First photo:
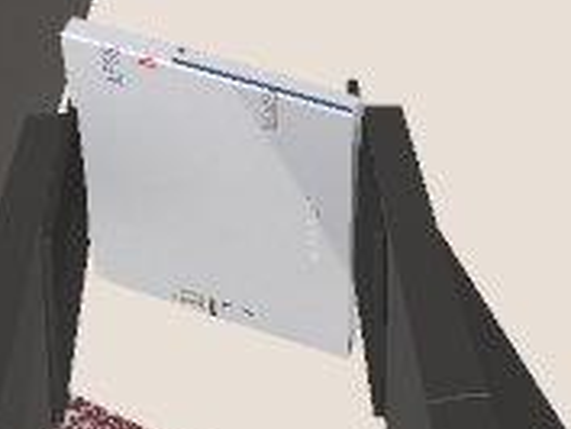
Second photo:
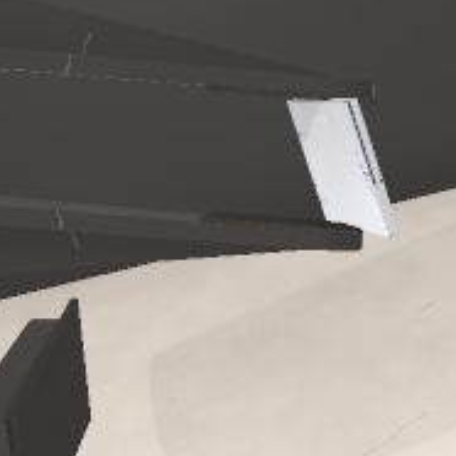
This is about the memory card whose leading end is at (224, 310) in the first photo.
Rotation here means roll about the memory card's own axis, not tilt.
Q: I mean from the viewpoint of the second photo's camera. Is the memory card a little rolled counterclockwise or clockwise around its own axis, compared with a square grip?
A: counterclockwise
